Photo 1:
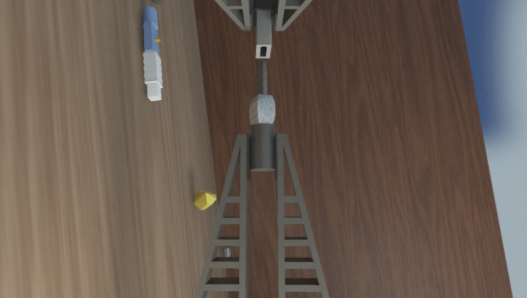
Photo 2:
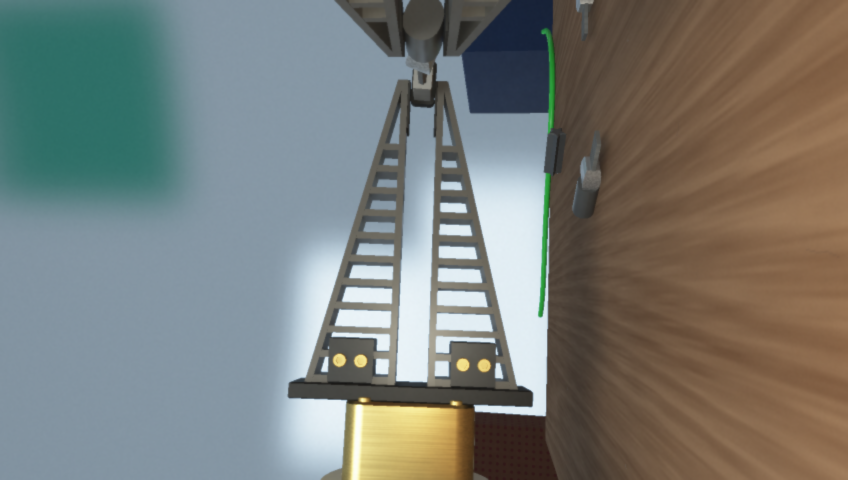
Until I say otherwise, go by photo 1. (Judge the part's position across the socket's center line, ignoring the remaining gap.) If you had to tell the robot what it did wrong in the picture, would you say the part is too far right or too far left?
I'd say it's too far left.
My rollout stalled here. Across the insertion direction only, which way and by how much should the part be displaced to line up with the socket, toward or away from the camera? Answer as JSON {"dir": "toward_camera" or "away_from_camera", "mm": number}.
{"dir": "away_from_camera", "mm": 4}
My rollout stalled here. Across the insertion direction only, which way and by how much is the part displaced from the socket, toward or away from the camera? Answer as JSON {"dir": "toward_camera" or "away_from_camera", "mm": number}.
{"dir": "toward_camera", "mm": 4}
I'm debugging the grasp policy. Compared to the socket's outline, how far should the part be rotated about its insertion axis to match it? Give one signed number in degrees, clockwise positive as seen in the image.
-17°
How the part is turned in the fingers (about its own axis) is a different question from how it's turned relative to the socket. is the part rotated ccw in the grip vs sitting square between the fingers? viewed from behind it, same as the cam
no
